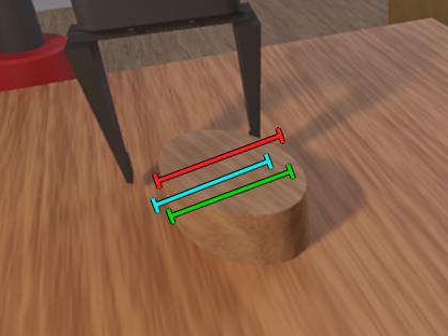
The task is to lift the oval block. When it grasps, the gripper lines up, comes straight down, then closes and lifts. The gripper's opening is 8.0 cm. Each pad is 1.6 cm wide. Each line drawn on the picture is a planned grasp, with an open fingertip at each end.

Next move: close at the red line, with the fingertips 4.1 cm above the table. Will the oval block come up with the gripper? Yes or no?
No
